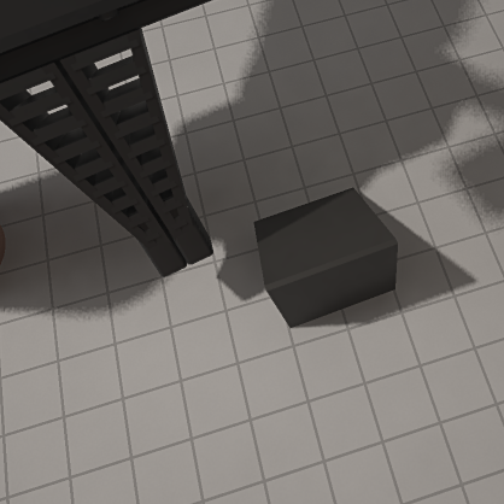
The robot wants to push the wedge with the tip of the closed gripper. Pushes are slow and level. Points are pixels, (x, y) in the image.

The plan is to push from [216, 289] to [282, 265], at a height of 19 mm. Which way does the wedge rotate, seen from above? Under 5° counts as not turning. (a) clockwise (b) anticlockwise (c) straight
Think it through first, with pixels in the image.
In the image, it goes mostly right.
The center of mass is at [325, 256]. Projected to the push's height, it's at [323, 251].
The push's line passes through the center of mass.
Pushing right, through the center of mass, slides it with almost no turn.
Answer: c
